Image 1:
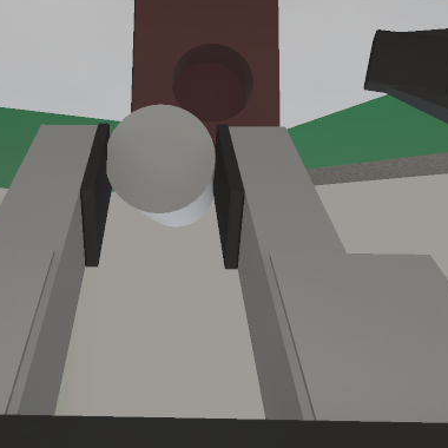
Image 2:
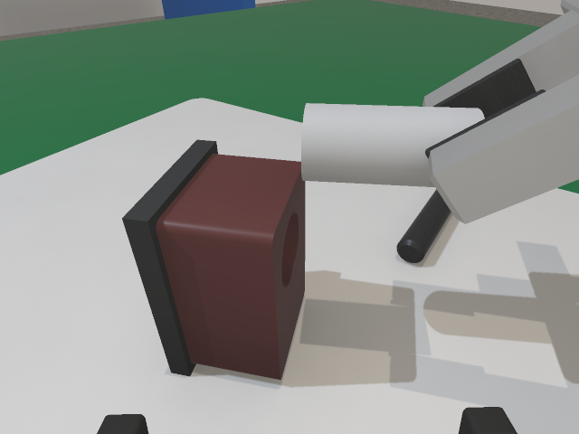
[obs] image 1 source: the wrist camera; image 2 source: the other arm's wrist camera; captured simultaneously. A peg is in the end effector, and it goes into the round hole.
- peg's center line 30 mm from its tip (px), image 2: x=407, y=146
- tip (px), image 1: x=175, y=187
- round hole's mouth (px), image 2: x=290, y=249
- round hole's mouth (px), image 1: x=212, y=82
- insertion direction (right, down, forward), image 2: [-0.98, -0.11, 0.19]
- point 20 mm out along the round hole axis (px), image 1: x=219, y=58
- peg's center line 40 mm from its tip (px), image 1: x=163, y=164
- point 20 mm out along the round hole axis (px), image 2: x=352, y=257
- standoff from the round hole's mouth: 2.6 mm
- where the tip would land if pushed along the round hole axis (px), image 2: x=296, y=141
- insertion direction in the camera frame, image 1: [0.02, 0.17, 0.99]
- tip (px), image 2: x=305, y=142

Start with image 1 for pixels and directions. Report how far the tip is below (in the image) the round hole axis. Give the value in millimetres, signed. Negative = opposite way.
+33.0

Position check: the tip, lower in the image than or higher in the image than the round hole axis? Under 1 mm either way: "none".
lower
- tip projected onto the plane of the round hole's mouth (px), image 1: x=175, y=188
